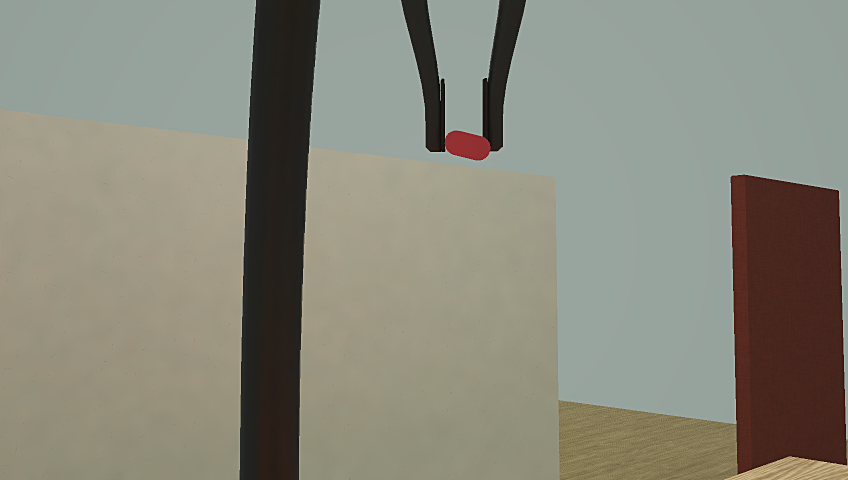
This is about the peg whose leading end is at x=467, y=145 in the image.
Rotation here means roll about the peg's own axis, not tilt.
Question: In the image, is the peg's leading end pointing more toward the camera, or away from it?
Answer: Toward
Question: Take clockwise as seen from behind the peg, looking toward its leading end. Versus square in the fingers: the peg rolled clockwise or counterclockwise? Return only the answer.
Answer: Counterclockwise
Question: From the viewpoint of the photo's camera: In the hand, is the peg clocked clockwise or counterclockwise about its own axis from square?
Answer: Clockwise
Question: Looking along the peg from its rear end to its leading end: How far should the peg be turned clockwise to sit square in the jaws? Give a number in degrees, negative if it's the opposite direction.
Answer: 14.5
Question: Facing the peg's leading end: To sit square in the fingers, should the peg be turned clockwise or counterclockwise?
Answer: Counterclockwise
